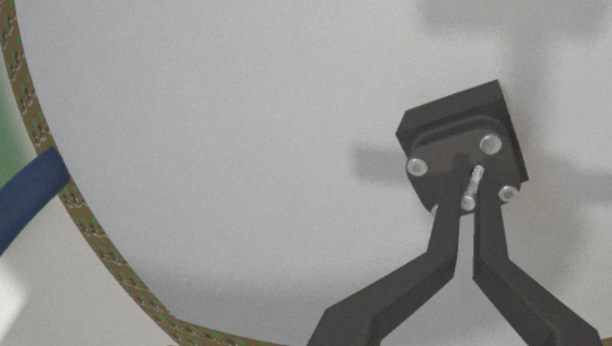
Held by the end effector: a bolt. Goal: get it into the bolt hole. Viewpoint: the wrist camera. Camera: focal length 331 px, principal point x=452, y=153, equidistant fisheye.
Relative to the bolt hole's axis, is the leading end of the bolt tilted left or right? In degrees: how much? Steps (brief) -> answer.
Leading end at x=479, y=169
10 mm back along its center line: x=473, y=186
If it were straight, that would be at x=479, y=188
The difference has a component of 6.7 px left
At about 3.48 px/mm, that's 6.7 / 3.48 = 1.9 mm
Its tail end leans asin(1.9 / 10) = 11° that way, so its leading end points right
Answer: Right, 11°
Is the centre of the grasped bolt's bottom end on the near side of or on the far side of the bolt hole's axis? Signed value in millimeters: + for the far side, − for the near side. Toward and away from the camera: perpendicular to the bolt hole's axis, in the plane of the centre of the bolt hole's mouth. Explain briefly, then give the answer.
Leading end at x=479, y=169, bolt hole at x=475, y=173
Gap along the axis ≈ 2.6 mm
Pushed straight in, it lands at x=478, y=164
Its miss has a component of 8.1 px to the near side
Scale that way ≈ 2.61 px/mm
Offset = 8.1 / 2.61 = 3.1 mm
Answer: -3.1
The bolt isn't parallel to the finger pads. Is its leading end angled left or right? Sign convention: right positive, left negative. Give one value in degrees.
11
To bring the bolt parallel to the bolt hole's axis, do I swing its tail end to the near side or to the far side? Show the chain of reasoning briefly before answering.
Leading end at x=479, y=169
10 mm back along its center line: x=473, y=186
If it were straight, that would be at x=479, y=188
The difference has a component of 1.1 px to the near side
At about 2.82 px/mm, that's 1.1 / 2.82 = 0.4 mm
Its tail end leans asin(0.4 / 10) = 2° that way, so its leading end points to the far side
Answer: Far side
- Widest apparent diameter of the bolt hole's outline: 12 px
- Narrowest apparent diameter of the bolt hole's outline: 10 px
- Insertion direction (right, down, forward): [0.05, -0.50, 0.87]
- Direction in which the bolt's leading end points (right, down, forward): [0.24, -0.46, 0.85]
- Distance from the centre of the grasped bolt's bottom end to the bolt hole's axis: 3.3 mm
